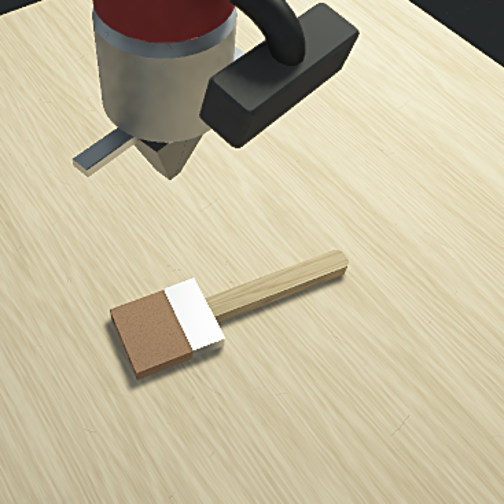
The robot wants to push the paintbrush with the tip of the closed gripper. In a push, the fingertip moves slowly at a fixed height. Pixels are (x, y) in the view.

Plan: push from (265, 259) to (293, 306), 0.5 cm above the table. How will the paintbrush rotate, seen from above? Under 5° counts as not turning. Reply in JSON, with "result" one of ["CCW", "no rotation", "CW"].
{"result": "CW"}
